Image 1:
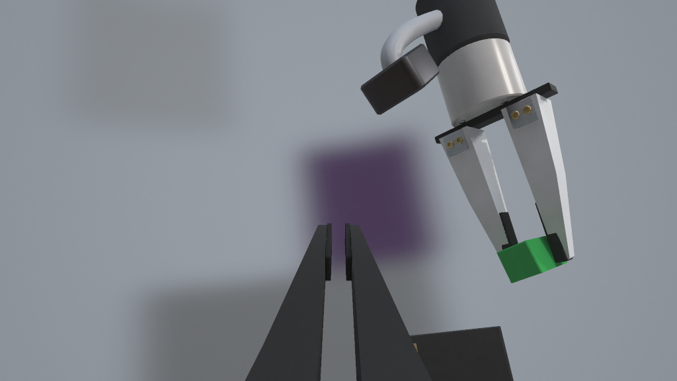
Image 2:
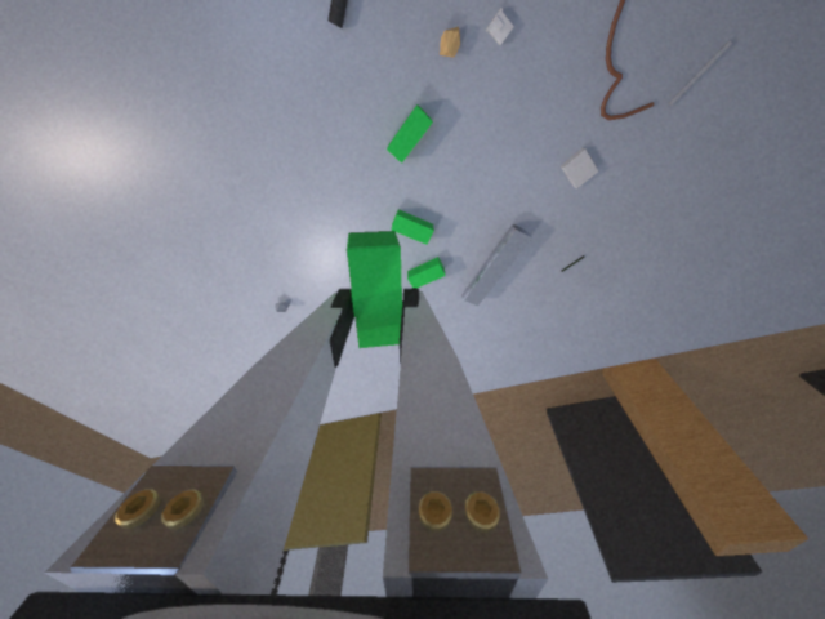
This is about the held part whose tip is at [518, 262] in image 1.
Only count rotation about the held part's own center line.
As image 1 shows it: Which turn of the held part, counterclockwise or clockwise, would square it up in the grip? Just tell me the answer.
Clockwise
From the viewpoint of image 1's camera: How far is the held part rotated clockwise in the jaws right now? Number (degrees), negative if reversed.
-9
